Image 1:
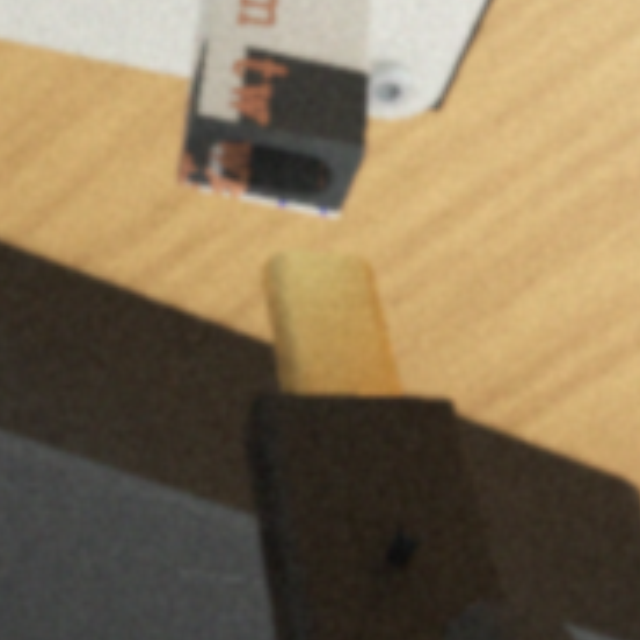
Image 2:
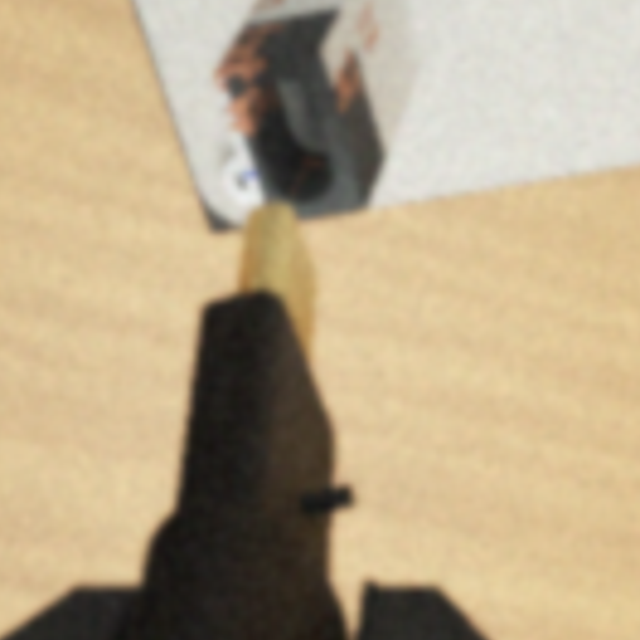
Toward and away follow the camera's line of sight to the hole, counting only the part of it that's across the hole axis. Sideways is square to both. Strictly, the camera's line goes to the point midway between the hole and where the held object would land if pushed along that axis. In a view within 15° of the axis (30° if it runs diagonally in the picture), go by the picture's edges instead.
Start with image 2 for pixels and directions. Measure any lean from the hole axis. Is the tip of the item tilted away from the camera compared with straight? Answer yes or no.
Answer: no
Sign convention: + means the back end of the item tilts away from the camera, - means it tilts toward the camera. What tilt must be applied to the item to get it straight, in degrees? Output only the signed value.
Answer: -5
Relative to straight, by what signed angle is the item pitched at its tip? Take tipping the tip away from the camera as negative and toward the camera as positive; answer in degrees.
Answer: +5°
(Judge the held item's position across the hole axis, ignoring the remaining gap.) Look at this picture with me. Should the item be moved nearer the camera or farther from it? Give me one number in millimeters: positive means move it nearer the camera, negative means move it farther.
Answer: +3 mm
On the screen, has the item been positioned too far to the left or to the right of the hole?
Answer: It has been positioned too far to the right.
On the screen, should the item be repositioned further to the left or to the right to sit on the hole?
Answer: It should be repositioned further to the left.
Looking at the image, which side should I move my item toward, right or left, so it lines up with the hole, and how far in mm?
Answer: Left, 3 mm
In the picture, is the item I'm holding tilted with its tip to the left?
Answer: Yes
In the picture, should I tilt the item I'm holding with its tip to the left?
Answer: No
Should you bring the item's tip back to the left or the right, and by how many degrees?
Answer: The right, 12°
